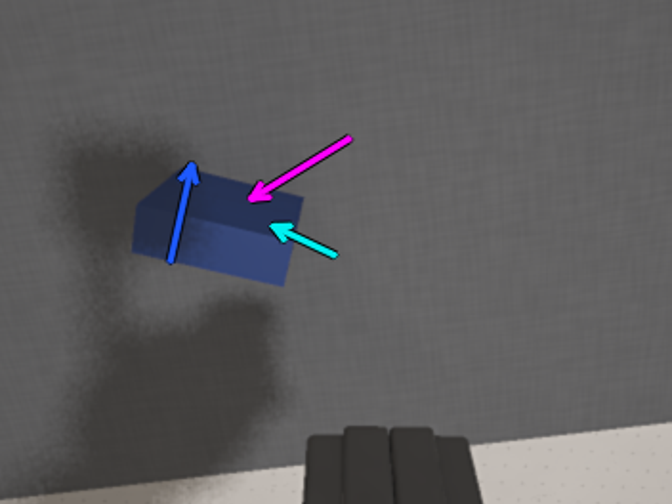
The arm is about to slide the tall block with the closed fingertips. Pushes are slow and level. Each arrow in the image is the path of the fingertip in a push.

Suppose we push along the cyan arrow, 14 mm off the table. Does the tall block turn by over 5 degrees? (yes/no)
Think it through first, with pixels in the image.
The push goes from (334, 255) to (273, 226).
In the image, it goes mostly left.
The center of mass is at (228, 221). Projected to the push's height, it's at (236, 208).
The push's line passes through the center of mass.
Pushing left, through the center of mass, slides it with almost no turn.
Answer: no
